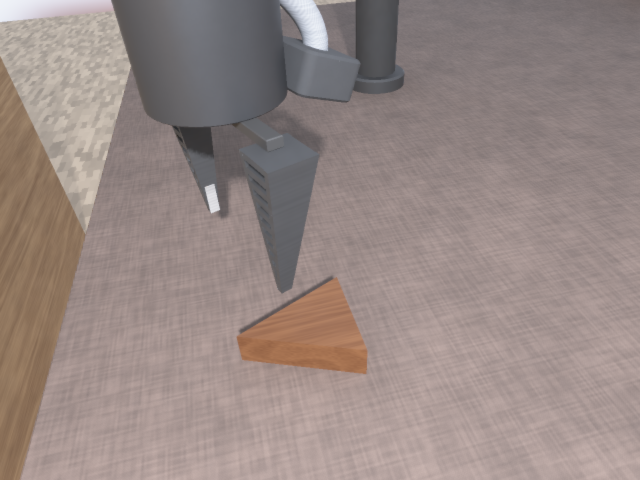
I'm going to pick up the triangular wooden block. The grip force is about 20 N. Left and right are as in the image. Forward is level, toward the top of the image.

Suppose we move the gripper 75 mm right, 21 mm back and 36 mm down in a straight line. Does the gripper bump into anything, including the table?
No.
